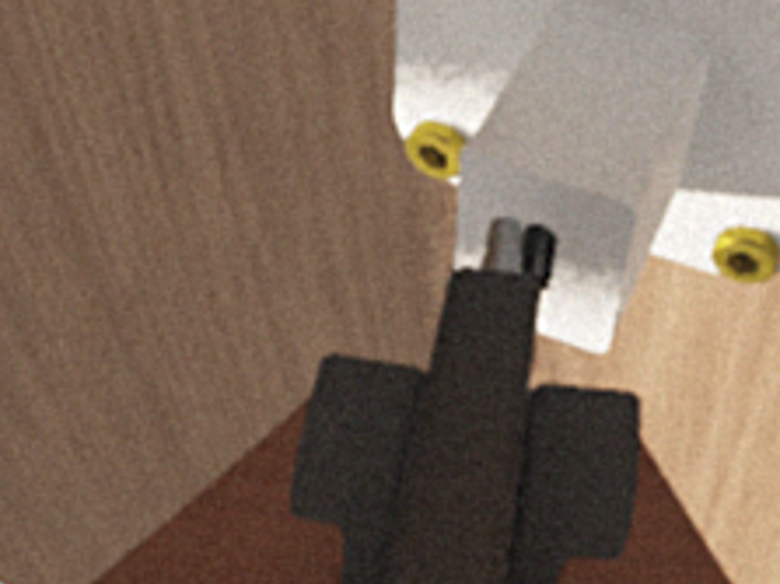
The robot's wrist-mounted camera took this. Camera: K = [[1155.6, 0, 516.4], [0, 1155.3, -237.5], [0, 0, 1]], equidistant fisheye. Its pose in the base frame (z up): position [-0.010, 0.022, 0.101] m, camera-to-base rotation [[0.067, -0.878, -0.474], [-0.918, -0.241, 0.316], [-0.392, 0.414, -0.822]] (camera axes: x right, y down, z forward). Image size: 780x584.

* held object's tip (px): [503, 255]
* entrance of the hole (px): [537, 258]
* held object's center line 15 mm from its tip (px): [477, 410]
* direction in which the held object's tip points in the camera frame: [0.10, -0.32, 0.94]
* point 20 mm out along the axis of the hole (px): [421, 463]
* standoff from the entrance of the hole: 3.4 mm
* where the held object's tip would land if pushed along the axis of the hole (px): [522, 223]
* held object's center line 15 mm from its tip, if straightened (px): [411, 412]
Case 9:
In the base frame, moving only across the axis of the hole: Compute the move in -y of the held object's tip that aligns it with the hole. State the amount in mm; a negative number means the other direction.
1.5
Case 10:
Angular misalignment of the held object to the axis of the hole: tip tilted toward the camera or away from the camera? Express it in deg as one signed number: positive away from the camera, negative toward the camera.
13.2
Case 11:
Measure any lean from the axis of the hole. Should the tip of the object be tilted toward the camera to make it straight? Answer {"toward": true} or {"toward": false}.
{"toward": true}
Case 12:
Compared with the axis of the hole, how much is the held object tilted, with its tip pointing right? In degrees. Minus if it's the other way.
-13.8
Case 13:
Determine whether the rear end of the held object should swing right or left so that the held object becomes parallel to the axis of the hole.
left
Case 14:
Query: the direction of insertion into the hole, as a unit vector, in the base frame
[0.00, 0.00, -1.00]
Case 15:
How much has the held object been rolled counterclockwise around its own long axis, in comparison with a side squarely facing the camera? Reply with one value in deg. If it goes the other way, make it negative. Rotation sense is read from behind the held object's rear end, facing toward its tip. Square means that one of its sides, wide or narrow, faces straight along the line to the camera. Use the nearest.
3.2
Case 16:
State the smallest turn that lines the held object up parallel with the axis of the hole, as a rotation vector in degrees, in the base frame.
[-16, -9, 0]
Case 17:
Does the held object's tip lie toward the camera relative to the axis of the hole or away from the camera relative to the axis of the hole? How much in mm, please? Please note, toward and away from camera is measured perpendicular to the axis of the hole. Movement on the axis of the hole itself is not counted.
3.1 mm toward
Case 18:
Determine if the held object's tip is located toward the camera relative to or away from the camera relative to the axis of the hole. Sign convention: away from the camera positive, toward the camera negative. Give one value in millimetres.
-3.1
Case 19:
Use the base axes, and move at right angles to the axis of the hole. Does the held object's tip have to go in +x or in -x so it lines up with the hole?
-x
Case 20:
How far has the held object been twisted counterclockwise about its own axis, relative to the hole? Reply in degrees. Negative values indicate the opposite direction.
2.4
